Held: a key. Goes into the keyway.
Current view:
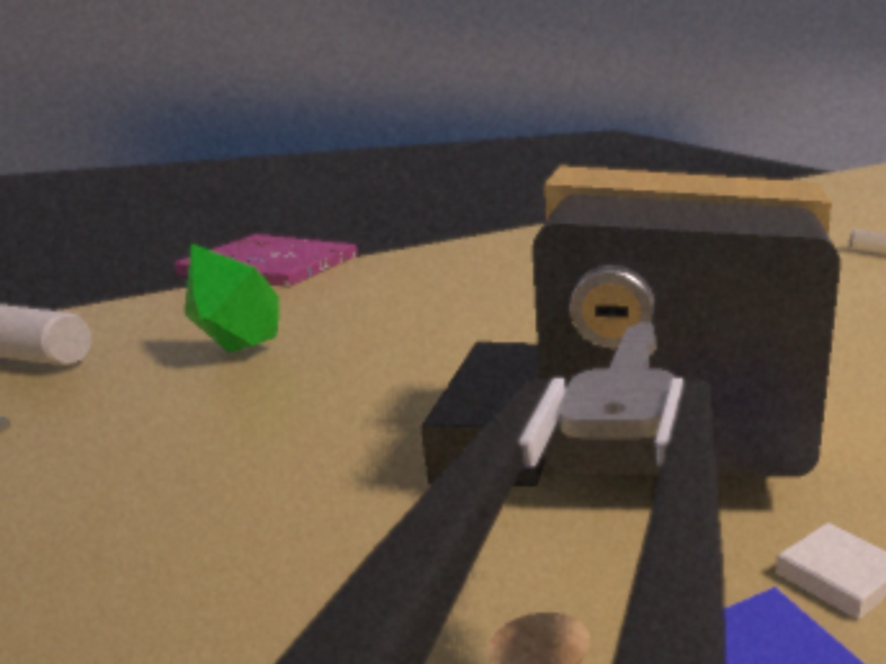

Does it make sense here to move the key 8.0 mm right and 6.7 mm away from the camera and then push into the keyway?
Not yet. That move goes the wrong way. Tilt the key's rear end 5 degrees right and 5 degrees toward the camera, pivoting on its leading end. Roll it 5 degrees clockwise, as seen from its rear end. Move the key 8.0 mm left and 6.7 mm away from the camera. Then push it straight in.
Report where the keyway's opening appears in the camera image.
(611, 311)
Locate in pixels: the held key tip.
(647, 328)
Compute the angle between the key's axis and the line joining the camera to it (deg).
25 degrees
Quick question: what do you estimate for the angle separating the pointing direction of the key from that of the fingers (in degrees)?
0 degrees
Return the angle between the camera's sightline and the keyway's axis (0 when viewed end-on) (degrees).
20 degrees
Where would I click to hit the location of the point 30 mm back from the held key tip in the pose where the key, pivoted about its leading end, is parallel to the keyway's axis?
(638, 389)
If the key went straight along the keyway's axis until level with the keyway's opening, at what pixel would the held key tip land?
(652, 292)
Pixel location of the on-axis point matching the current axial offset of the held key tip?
(601, 349)
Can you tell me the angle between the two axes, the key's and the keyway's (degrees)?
7 degrees
